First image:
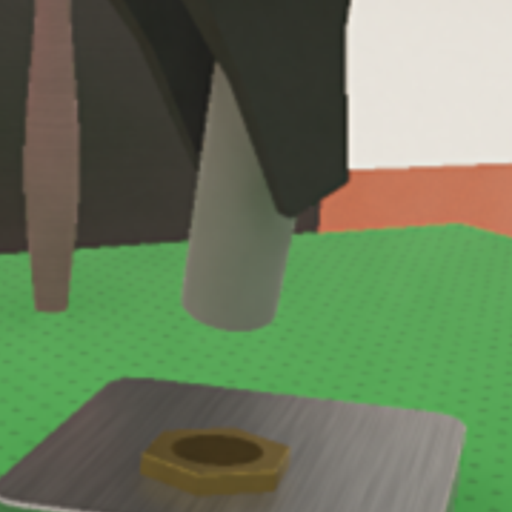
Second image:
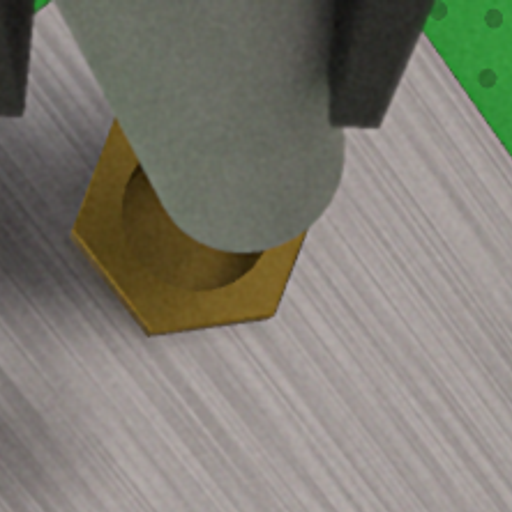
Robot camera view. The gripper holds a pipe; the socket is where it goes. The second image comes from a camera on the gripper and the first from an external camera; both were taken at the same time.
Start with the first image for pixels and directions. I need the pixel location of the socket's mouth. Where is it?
(217, 449)
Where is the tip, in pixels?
(228, 304)
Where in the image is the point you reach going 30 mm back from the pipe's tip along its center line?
(248, 191)
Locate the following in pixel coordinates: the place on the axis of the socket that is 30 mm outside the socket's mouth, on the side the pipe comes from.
(224, 332)
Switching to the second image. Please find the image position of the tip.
(248, 158)
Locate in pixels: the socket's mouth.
(198, 213)
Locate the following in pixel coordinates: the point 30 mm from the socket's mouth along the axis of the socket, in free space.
(236, 164)
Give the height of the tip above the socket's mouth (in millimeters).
36.8 mm
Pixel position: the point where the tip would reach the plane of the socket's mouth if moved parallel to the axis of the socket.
(198, 219)
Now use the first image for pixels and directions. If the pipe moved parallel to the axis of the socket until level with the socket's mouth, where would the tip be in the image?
(220, 449)
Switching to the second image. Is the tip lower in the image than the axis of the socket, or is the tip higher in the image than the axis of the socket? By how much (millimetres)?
lower, 0.9 mm
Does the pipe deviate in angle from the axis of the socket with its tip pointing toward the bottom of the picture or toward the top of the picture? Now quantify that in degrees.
down, 7°
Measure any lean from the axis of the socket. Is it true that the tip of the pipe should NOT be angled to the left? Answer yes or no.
no
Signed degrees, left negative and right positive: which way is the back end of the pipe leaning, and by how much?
-18°
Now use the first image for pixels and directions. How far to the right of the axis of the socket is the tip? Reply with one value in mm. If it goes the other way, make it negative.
0.7
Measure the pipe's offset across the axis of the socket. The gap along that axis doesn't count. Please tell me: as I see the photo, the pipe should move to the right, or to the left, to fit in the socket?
To the left
